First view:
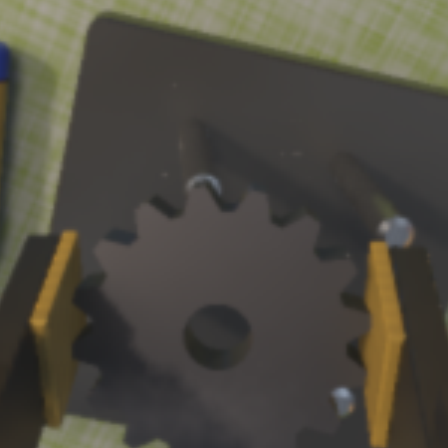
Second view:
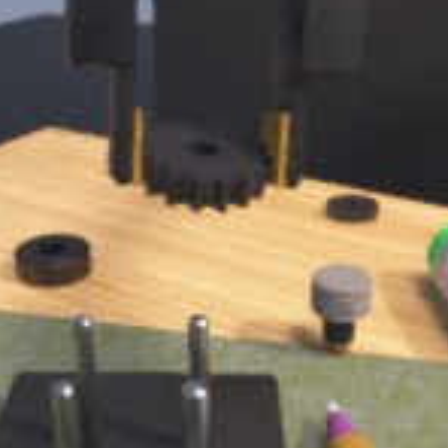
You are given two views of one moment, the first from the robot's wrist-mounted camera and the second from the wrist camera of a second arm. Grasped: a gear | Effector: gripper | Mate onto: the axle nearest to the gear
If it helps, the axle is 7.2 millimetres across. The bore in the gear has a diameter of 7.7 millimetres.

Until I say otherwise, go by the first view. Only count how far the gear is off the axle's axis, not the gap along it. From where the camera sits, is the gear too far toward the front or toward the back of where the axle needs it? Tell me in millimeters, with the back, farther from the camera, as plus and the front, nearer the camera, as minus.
-4.4 mm

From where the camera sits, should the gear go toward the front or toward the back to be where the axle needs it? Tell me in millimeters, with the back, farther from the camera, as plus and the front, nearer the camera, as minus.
+4.4 mm

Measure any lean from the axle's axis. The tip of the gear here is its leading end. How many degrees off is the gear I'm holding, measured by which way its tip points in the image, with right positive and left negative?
5°

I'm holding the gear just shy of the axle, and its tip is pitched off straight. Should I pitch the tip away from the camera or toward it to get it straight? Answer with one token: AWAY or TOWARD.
TOWARD

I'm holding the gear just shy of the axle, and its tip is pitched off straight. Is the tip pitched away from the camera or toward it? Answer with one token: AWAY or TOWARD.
AWAY

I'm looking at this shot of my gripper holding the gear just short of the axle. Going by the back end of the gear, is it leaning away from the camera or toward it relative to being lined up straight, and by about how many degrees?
Toward the camera, 11°
